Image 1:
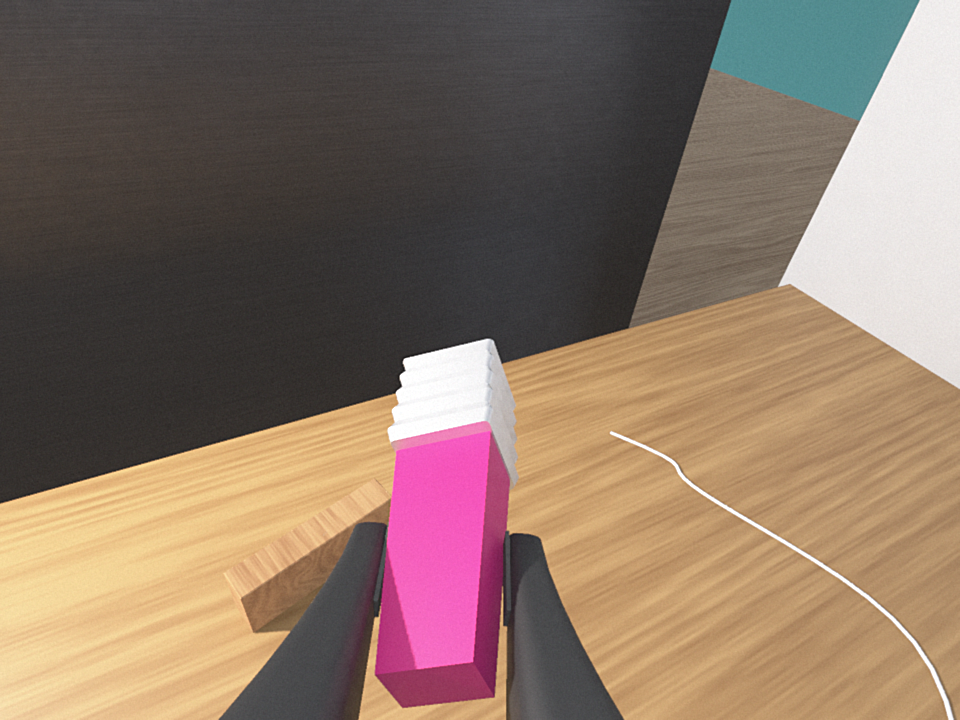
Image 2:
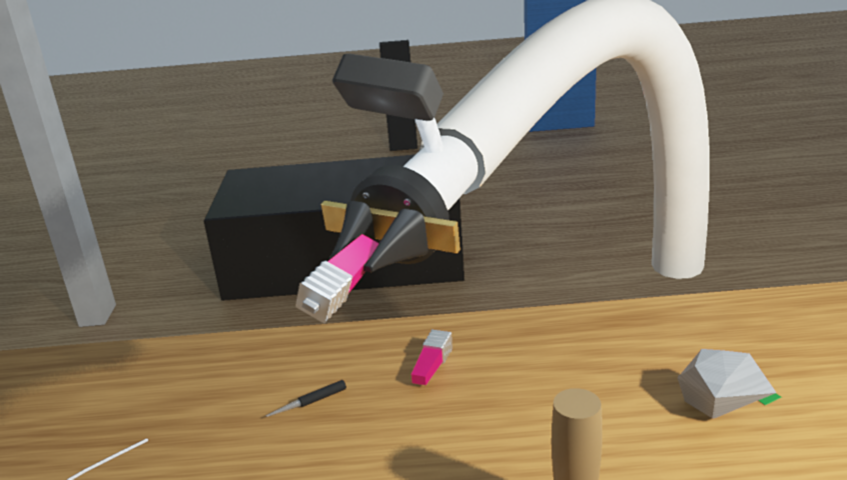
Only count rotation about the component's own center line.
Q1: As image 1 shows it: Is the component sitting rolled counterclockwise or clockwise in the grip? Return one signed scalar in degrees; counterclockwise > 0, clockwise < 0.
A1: 22
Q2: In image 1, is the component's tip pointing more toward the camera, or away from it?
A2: away
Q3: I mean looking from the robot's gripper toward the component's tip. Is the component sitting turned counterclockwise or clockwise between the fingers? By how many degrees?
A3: counterclockwise, 22°
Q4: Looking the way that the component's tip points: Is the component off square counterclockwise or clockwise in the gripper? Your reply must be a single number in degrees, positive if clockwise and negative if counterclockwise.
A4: -22
